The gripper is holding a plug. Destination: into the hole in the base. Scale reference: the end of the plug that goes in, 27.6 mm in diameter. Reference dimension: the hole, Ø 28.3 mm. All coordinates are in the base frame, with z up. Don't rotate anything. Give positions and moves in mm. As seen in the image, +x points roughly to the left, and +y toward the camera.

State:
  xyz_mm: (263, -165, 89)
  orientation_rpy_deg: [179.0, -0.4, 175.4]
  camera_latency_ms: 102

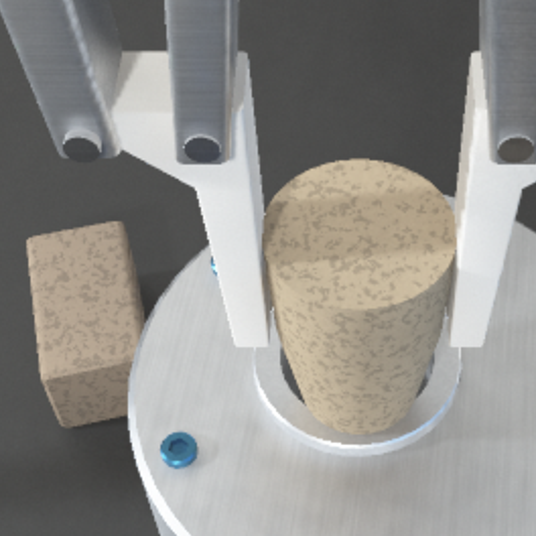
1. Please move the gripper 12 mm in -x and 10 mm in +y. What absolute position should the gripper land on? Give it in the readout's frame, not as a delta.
(251, -155, 89)
